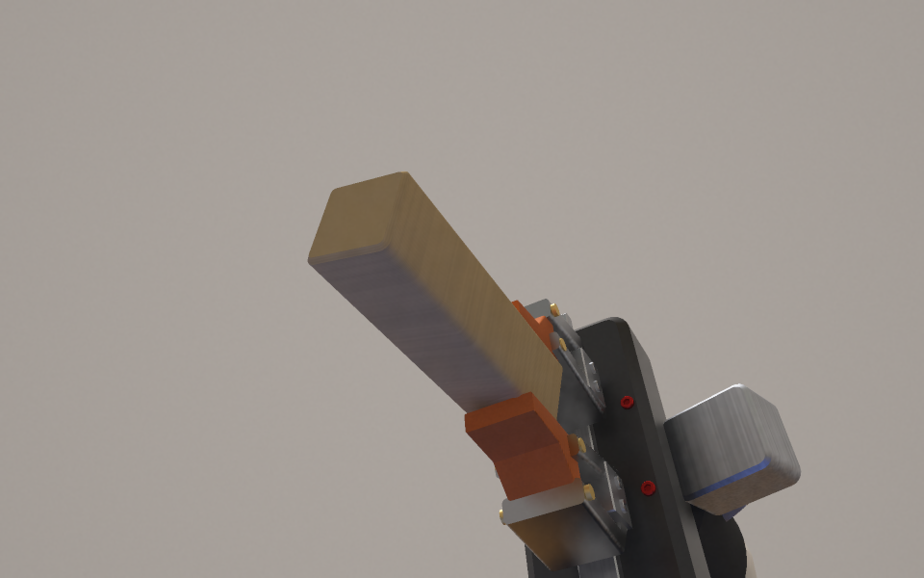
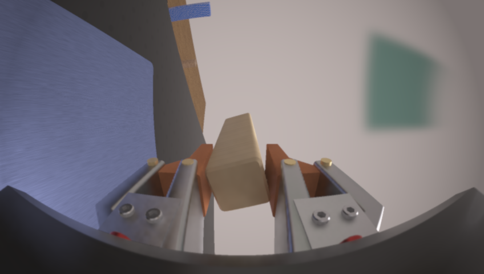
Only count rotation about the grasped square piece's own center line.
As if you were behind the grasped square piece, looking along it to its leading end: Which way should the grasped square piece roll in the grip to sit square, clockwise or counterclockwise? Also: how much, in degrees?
16° clockwise

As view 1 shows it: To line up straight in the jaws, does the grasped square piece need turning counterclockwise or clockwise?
Counterclockwise
